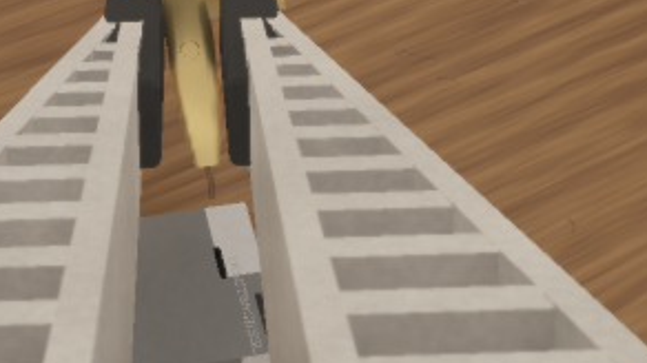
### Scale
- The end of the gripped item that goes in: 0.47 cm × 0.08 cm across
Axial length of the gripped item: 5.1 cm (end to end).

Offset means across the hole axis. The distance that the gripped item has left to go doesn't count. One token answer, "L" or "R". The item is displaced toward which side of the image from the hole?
L

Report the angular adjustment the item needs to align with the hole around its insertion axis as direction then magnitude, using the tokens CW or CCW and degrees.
CCW 11.9

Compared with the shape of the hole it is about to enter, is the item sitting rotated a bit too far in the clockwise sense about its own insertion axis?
Yes

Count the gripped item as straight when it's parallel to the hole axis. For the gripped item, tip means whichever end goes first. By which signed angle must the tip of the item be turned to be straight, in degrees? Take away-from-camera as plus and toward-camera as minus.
+27.2°

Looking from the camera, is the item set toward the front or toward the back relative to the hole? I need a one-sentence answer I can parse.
It is set toward the back.

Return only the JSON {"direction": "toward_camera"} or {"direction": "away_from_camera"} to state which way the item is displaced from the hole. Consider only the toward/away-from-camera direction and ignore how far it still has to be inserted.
{"direction": "away_from_camera"}

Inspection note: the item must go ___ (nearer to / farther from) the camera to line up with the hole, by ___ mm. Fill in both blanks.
Nearer to, 6.5 mm

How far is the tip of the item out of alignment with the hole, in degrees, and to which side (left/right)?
16.6 degrees, right

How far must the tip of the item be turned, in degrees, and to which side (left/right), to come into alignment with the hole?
16.6 degrees, left

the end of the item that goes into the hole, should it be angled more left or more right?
left
